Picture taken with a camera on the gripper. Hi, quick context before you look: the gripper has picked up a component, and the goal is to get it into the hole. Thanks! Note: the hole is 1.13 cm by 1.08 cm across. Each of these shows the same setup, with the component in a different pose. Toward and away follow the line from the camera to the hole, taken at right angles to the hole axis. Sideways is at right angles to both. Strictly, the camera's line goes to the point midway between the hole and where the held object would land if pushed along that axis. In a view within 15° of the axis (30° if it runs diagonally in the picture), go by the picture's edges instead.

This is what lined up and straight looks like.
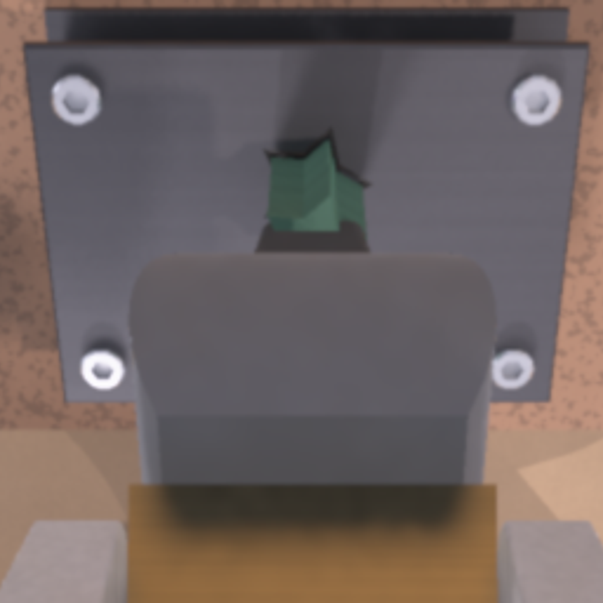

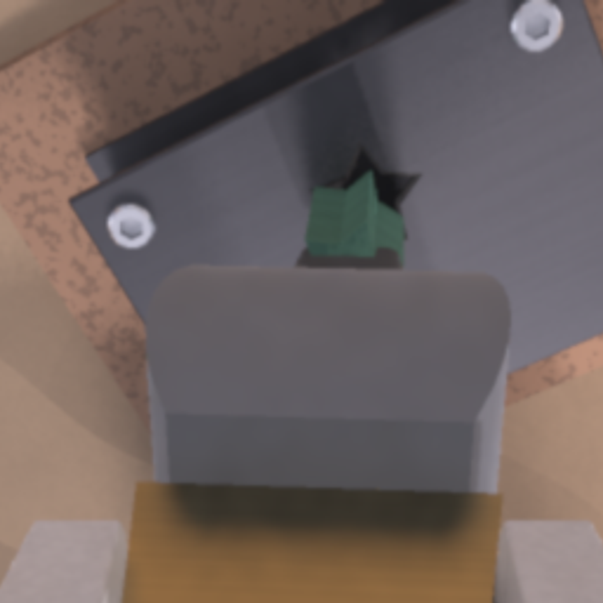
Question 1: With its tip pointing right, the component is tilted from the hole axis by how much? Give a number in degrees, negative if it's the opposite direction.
3

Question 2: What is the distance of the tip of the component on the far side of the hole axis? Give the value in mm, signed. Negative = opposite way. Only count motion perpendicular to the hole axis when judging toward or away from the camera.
1

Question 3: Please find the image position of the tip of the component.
[354, 215]

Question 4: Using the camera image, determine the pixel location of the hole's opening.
[367, 200]

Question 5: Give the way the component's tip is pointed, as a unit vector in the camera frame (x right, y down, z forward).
[0.06, -0.54, 0.84]

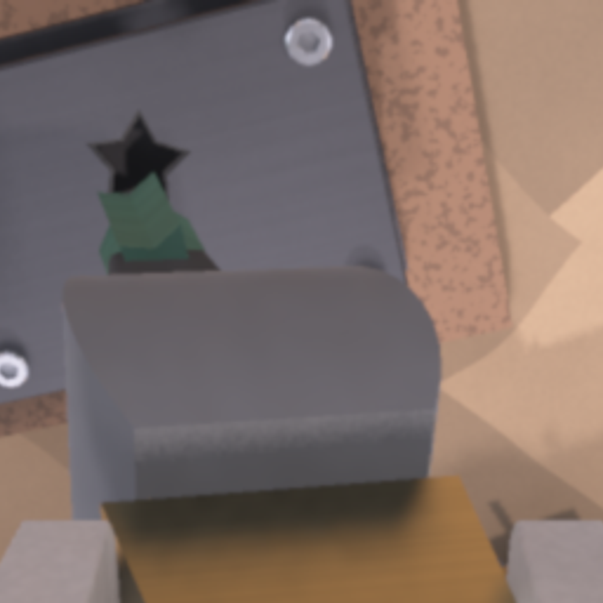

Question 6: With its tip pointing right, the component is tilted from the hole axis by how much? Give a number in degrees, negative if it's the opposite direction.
-13

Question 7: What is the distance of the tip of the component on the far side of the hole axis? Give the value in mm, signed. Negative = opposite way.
-2

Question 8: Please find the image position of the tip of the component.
[137, 218]

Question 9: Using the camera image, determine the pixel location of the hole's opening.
[138, 164]

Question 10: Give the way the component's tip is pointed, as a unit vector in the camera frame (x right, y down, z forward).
[-0.25, -0.53, 0.81]

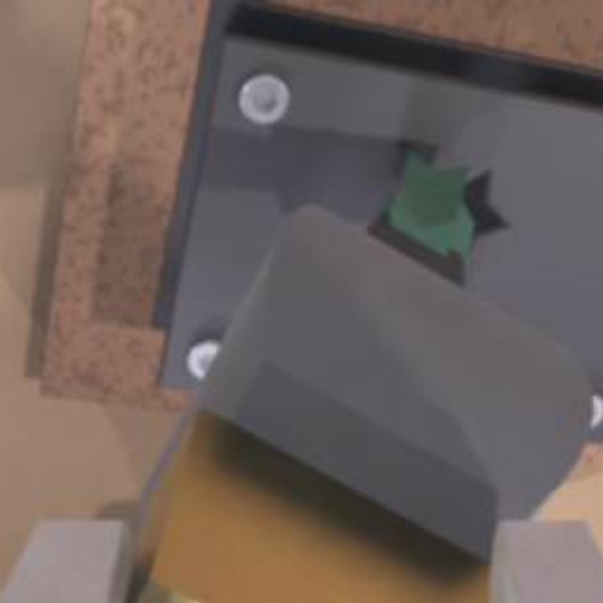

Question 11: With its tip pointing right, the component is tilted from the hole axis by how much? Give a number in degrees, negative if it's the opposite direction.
13

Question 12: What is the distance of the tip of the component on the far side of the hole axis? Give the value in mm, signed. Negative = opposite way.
-6

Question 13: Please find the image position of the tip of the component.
[431, 196]

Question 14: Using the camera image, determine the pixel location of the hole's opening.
[459, 216]

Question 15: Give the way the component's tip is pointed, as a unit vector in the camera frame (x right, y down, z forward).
[0.17, -0.56, 0.81]

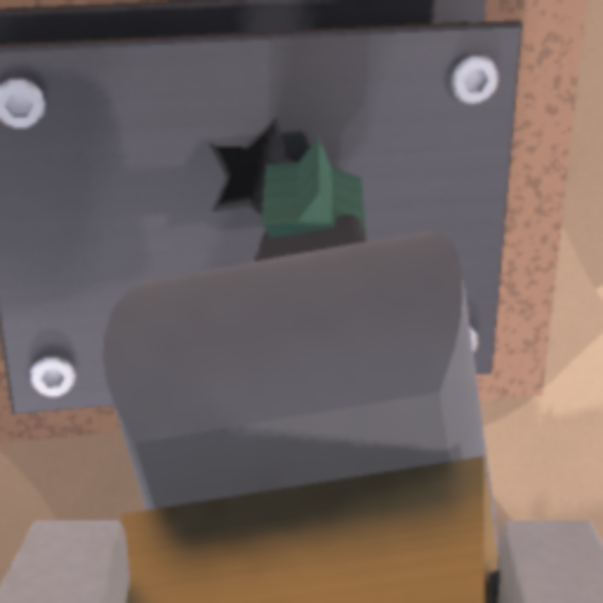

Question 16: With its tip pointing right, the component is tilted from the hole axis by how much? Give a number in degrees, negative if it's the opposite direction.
9

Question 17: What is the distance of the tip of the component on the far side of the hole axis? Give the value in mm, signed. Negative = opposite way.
3

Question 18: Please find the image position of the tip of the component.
[312, 185]

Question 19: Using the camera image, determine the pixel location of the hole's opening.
[258, 174]

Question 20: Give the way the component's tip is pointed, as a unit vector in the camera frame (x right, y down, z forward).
[0.00, -0.58, 0.81]

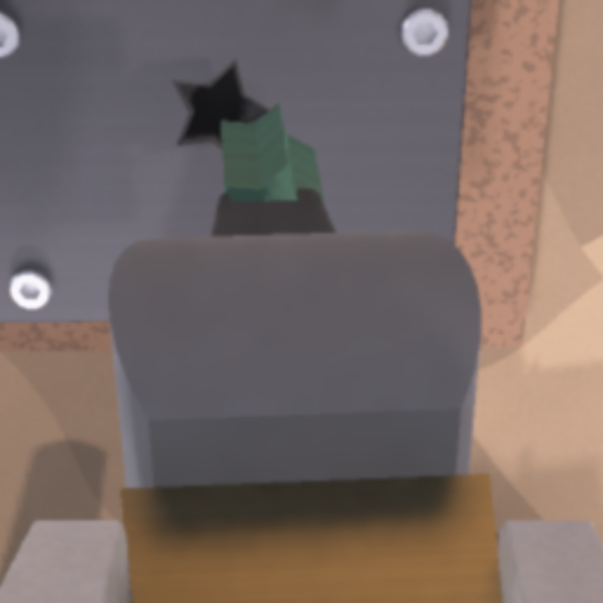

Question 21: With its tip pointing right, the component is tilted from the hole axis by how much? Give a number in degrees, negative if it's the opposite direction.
-3

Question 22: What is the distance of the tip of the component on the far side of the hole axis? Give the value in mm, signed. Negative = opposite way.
-2

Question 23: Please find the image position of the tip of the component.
[263, 148]

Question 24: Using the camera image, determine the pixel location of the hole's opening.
[220, 113]

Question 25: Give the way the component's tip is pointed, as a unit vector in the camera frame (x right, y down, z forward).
[-0.07, -0.62, 0.78]

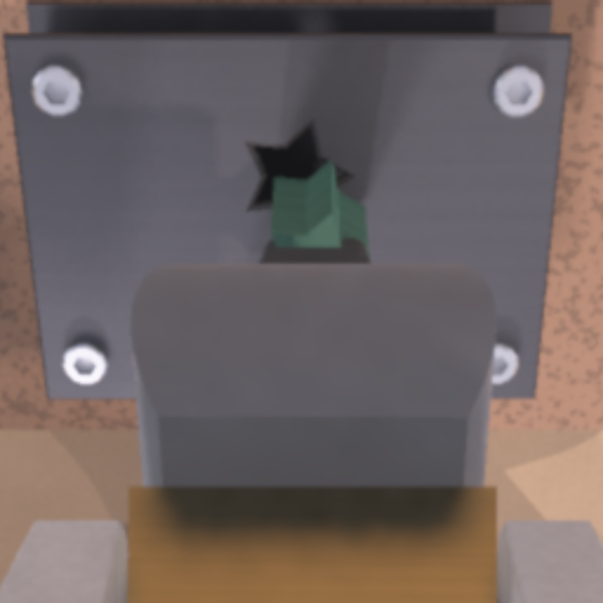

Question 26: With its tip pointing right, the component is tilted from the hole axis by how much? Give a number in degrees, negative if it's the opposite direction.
0

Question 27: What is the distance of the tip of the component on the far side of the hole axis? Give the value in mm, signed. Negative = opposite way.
3

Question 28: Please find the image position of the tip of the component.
[315, 205]

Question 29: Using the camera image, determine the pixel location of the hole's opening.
[294, 176]

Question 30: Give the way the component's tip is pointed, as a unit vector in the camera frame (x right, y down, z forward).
[0.00, -0.56, 0.83]

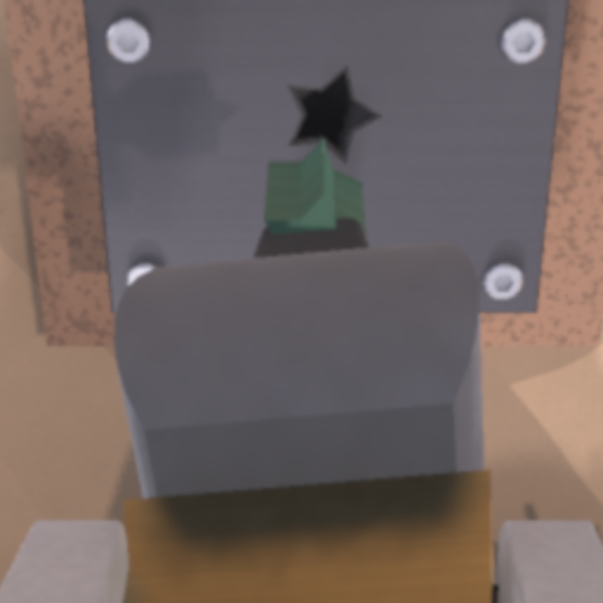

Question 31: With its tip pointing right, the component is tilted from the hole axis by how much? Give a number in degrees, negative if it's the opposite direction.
0

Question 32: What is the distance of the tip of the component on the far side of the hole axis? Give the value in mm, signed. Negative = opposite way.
-1

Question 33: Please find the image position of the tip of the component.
[311, 185]

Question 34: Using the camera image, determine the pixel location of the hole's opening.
[330, 115]

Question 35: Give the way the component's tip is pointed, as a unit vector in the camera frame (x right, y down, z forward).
[0.00, -0.58, 0.81]
